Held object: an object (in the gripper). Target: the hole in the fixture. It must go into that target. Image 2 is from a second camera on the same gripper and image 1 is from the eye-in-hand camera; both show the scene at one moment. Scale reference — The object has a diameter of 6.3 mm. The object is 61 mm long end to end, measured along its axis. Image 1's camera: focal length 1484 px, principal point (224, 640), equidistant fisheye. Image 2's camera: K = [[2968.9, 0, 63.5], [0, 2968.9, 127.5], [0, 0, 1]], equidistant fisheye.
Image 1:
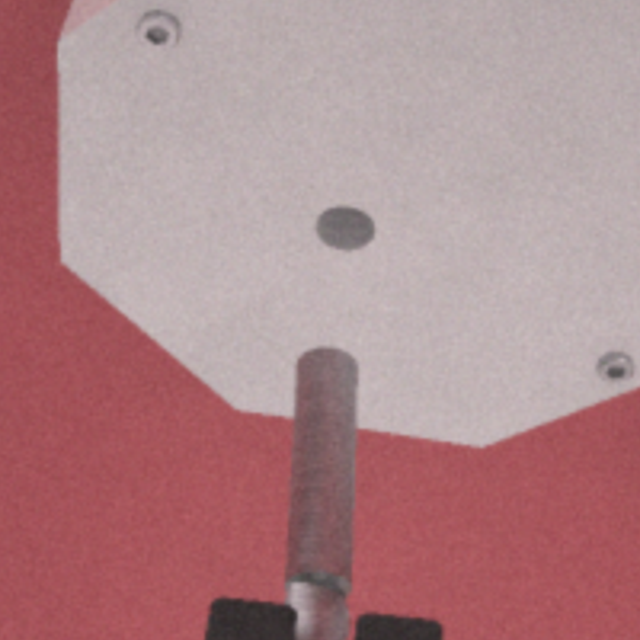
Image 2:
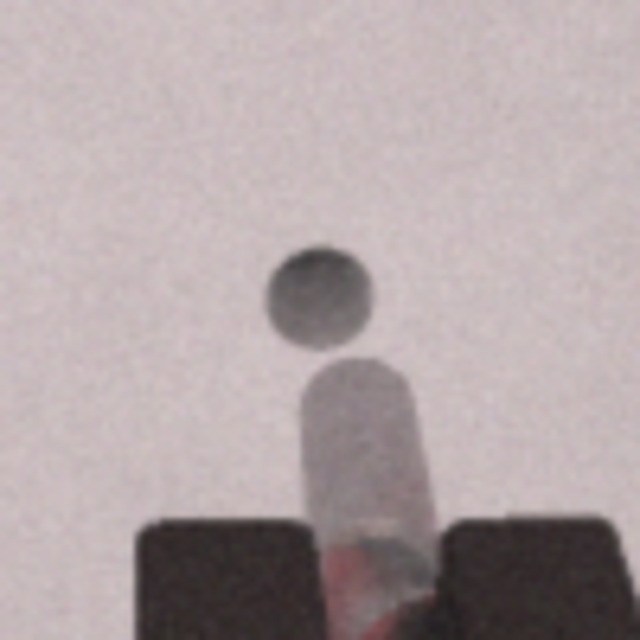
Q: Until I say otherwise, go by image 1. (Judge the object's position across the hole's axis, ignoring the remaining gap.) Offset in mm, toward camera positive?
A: -0.8 mm

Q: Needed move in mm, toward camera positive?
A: 0.8 mm

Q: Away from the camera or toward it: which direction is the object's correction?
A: Toward the camera.

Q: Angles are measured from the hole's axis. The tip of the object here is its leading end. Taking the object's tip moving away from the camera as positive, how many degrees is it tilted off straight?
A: -5°

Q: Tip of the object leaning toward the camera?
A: Yes

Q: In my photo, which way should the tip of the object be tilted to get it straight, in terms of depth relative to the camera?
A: Away from the camera

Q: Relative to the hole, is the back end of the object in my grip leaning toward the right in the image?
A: Yes

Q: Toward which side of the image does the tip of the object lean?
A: Left
